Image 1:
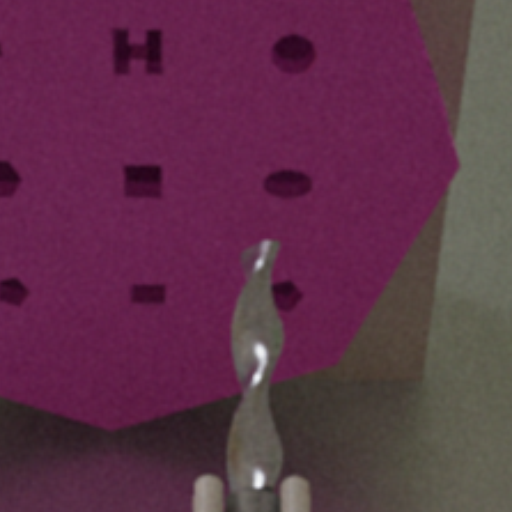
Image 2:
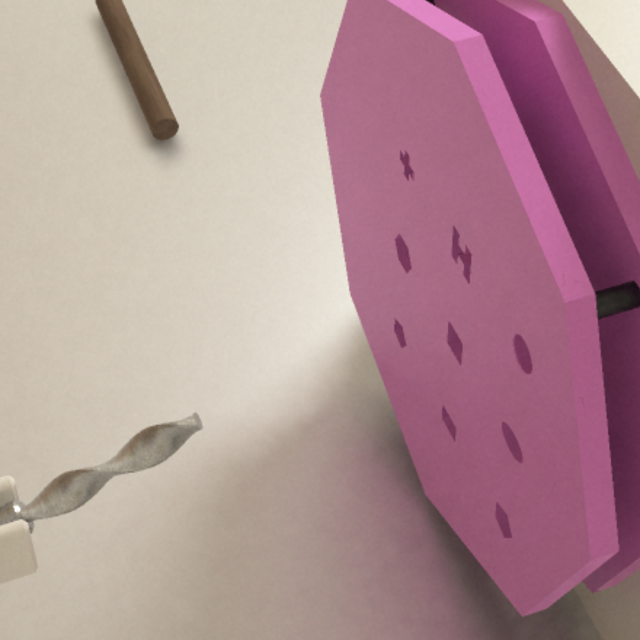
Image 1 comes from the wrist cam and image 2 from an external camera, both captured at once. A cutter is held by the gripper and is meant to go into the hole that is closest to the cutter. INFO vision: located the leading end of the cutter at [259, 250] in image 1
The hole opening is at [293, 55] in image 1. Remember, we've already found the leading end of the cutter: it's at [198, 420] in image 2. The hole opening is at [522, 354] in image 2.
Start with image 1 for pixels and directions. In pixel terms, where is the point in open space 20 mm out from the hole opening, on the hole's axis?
[296, 108]

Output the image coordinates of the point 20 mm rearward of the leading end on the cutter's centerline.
[256, 377]

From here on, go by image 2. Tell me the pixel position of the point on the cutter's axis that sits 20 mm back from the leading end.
[104, 472]

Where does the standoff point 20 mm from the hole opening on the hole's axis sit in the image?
[425, 383]

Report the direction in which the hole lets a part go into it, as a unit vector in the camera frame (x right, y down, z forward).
[0.94, -0.25, 0.22]

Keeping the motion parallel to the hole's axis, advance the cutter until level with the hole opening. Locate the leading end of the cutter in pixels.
[508, 329]

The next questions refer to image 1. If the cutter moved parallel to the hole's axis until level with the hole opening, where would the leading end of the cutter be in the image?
[259, 51]

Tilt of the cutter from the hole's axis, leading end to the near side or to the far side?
near side

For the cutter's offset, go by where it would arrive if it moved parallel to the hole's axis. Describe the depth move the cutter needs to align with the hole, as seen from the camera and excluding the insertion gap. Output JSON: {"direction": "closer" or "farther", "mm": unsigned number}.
{"direction": "farther", "mm": 1}

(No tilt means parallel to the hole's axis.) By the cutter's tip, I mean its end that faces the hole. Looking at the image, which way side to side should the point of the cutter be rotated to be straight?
Left

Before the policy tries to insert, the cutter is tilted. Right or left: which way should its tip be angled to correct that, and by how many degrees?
Left, 2 degrees

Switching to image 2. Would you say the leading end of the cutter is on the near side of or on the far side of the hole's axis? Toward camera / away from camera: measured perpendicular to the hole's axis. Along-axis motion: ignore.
far side

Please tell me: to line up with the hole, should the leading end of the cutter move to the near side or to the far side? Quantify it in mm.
near side, 3 mm
